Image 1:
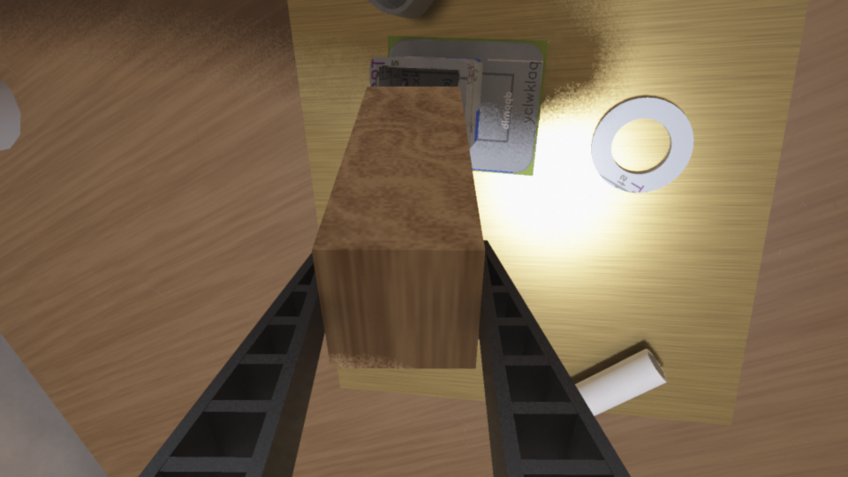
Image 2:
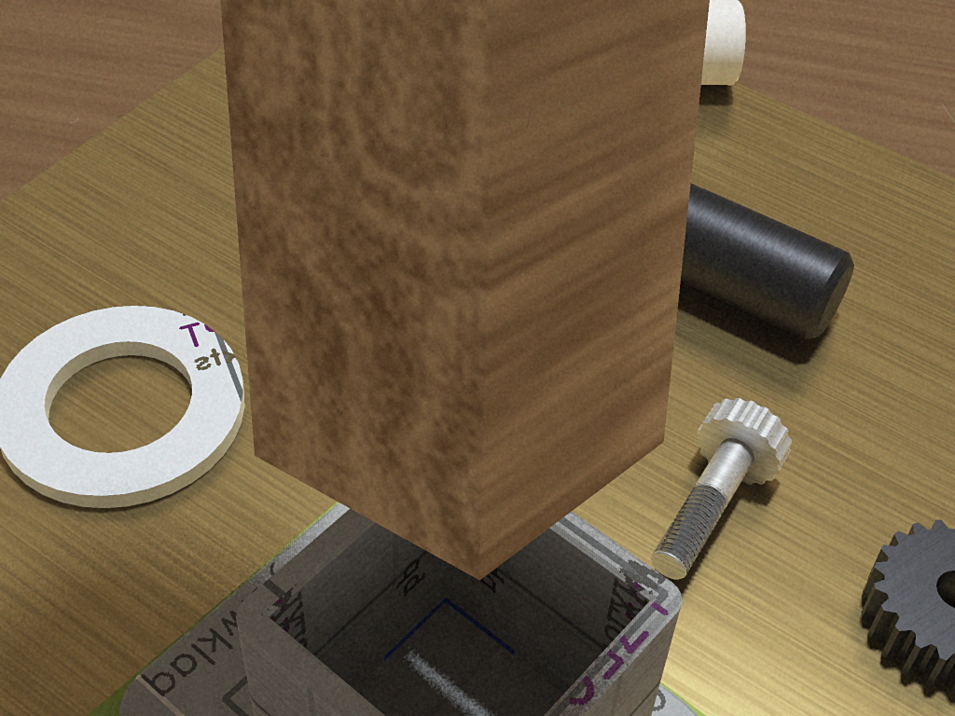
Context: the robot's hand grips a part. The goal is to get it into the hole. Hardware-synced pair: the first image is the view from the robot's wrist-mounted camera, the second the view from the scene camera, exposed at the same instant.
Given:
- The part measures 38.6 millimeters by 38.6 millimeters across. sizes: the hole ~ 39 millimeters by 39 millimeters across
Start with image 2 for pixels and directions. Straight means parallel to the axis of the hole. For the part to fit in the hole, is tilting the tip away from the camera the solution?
Yes
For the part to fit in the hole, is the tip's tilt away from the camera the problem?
No
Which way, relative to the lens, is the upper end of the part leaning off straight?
Away from the lens
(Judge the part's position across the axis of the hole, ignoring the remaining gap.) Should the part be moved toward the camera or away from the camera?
toward the camera
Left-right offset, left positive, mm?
1 mm
